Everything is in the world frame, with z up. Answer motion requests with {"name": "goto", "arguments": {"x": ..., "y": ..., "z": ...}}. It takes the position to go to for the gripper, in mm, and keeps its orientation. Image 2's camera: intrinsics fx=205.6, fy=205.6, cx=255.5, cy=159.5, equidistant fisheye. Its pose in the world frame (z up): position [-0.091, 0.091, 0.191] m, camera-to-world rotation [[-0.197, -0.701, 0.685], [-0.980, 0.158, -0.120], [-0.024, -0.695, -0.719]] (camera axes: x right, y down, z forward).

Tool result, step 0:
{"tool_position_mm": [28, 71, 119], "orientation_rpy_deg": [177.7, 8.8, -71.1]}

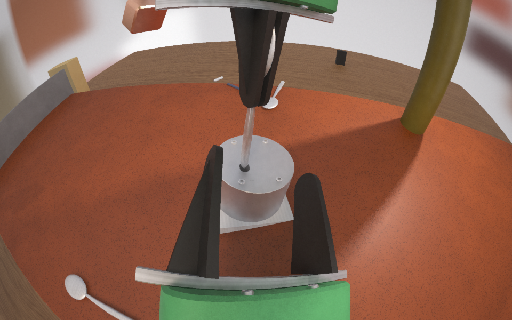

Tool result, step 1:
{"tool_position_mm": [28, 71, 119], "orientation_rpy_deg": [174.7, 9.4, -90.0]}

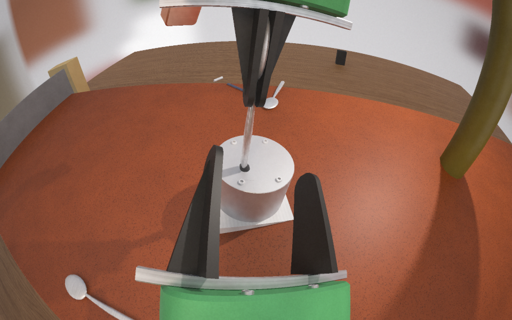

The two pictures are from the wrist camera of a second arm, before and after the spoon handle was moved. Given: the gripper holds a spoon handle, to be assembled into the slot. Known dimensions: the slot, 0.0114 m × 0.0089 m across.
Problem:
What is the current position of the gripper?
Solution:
[28, 71, 119]
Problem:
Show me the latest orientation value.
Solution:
[174.7, 9.4, -90.0]
